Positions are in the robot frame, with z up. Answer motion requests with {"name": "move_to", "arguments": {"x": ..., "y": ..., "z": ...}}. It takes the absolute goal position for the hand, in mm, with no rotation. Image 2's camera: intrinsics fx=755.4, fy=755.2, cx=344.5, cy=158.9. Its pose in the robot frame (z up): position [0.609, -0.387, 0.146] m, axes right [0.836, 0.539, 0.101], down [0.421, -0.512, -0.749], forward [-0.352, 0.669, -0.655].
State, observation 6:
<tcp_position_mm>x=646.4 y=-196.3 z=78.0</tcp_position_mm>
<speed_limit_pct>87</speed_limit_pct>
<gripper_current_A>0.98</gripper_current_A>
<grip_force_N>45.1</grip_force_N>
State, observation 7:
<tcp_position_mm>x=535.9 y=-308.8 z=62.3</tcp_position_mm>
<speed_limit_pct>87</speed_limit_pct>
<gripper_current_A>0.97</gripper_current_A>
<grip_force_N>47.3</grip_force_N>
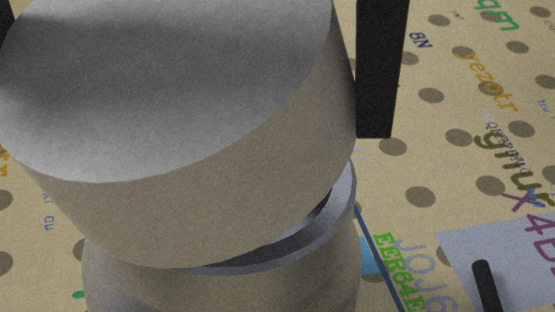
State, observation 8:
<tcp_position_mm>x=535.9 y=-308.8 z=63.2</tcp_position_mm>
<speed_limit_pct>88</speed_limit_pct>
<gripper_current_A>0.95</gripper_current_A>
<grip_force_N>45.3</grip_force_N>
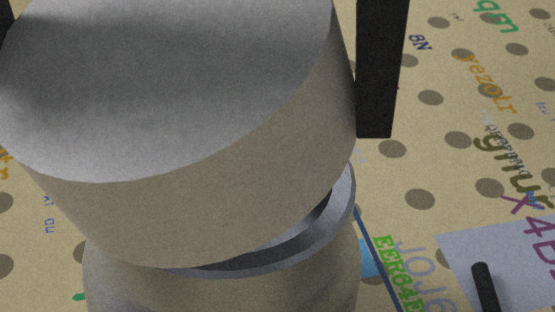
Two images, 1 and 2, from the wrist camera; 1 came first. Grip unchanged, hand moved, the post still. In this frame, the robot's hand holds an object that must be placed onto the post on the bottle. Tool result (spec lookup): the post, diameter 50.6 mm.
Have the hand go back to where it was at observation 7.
{"name": "move_to", "arguments": {"x": 535.9, "y": -308.8, "z": 62.3}}
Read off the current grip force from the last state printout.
45.3 N
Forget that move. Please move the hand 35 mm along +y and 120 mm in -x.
{"name": "move_to", "arguments": {"x": 415.9, "y": -273.8, "z": 63.2}}
